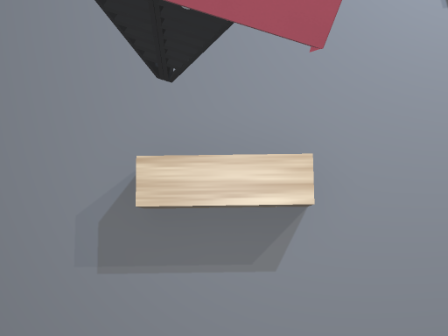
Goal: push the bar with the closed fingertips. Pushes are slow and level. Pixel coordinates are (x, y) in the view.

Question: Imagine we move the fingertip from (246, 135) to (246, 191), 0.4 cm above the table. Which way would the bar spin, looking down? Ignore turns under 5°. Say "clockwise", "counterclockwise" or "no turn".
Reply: clockwise
